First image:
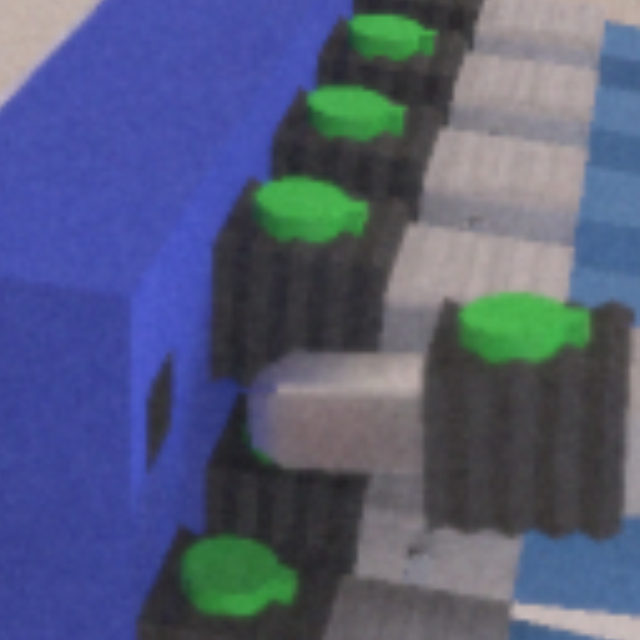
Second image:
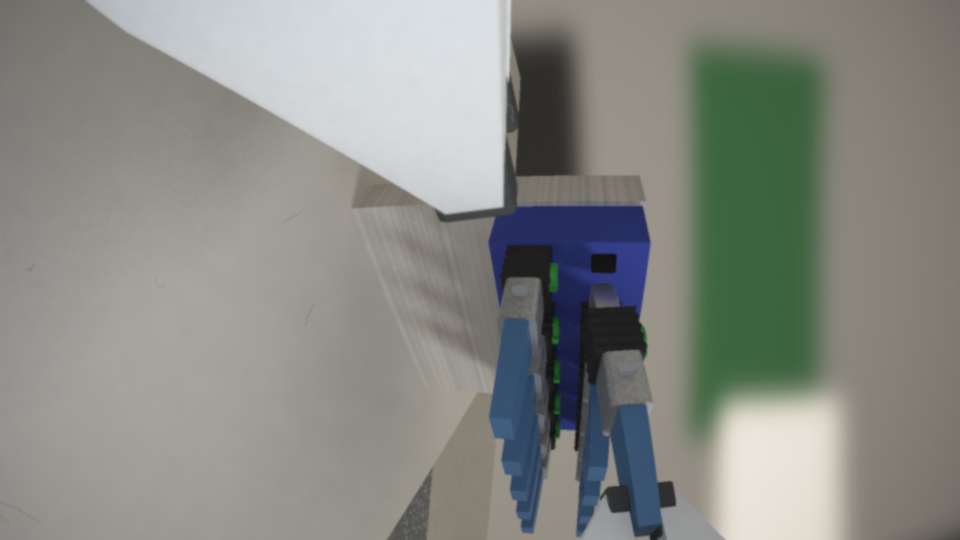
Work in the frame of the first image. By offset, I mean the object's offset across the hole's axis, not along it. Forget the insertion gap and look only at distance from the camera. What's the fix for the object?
Move it toward the camera.
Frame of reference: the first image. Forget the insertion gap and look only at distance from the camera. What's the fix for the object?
Move it toward the camera.
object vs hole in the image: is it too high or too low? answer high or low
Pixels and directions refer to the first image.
high
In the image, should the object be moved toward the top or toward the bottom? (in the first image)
Bottom
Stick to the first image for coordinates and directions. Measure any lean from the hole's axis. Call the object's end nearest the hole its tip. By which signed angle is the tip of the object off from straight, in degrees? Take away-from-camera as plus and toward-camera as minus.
+4°
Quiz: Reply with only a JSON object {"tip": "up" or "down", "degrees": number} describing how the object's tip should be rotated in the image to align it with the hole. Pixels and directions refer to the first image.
{"tip": "up", "degrees": 7}
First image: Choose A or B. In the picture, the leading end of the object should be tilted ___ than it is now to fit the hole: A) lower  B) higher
B
